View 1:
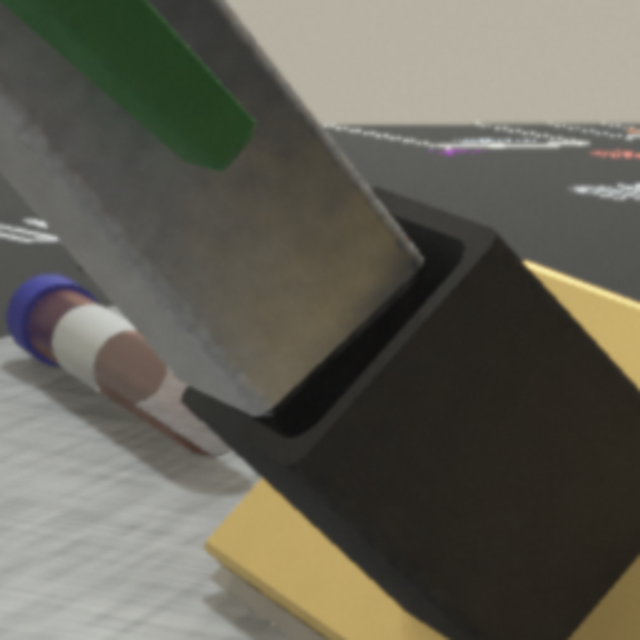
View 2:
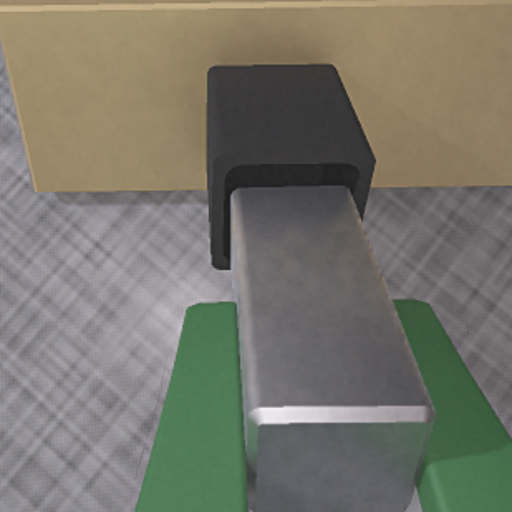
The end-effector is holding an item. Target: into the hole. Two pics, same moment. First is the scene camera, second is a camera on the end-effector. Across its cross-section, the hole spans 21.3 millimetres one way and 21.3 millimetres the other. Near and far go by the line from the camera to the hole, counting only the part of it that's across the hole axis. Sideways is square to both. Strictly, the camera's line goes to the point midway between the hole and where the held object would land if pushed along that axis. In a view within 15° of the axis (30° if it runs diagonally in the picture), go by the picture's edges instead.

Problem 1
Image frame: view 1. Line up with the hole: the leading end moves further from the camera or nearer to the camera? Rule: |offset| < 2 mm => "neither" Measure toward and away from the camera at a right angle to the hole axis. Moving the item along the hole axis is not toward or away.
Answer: neither

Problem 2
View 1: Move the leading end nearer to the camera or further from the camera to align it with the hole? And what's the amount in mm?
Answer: 0.3 mm further

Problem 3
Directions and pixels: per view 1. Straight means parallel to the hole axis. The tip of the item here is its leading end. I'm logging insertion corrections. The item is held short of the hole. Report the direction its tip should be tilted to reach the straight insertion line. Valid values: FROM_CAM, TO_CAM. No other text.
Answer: FROM_CAM

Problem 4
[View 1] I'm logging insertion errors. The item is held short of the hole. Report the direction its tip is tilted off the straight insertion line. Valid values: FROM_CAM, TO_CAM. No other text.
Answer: TO_CAM

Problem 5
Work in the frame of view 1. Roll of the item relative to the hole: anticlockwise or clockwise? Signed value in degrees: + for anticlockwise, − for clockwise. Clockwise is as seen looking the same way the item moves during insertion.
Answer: +1.7

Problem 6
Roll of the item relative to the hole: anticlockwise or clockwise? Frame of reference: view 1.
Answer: anticlockwise

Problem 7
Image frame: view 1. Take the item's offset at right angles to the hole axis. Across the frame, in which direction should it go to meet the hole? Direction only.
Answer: right
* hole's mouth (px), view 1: (333, 318)
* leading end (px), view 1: (305, 328)
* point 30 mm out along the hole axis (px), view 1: (77, 60)
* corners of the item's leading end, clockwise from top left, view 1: (193, 380), (335, 247), (422, 275), (272, 416)
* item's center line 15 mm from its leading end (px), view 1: (193, 190)
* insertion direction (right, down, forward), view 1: [0.56, 0.61, 0.56]
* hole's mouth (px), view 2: (287, 216)
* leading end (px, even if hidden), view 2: (287, 230)
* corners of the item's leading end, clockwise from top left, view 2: (237, 189), (342, 187), (333, 268), (237, 270)
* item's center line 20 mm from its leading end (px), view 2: (304, 316)
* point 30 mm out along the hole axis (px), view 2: (320, 371)
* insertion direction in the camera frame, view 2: [-0.01, -0.63, 0.78]
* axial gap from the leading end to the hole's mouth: 1.2 mm
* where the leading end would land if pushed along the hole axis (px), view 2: (286, 226)
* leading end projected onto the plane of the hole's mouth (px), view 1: (315, 338)
